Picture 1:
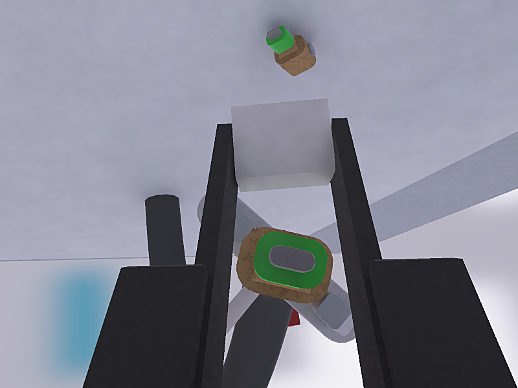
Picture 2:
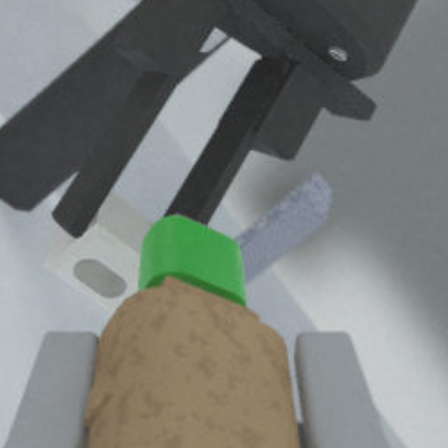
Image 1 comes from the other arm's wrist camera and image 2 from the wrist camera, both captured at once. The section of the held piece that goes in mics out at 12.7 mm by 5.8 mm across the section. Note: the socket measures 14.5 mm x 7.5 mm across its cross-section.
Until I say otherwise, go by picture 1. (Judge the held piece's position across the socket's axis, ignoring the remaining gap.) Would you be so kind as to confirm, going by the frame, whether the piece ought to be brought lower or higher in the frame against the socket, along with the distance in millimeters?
Higher, 28 mm
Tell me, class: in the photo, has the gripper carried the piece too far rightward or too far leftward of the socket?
It has carried it too far rightward.
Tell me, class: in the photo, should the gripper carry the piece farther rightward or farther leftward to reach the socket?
It should carry it farther leftward.
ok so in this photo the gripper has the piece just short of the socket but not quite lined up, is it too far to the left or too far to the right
too far to the right
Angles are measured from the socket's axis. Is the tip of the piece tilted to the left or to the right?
The tip is tilted to the right.
